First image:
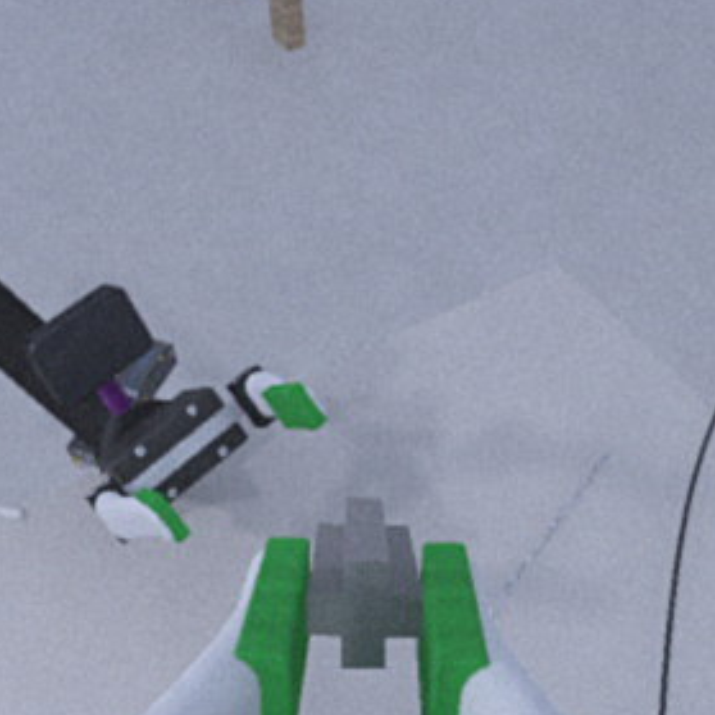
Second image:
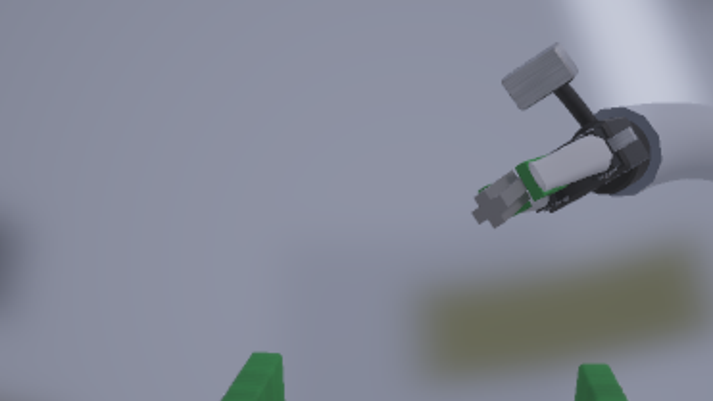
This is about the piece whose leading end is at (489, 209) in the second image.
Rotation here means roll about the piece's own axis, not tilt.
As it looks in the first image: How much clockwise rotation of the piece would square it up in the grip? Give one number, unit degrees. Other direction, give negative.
0
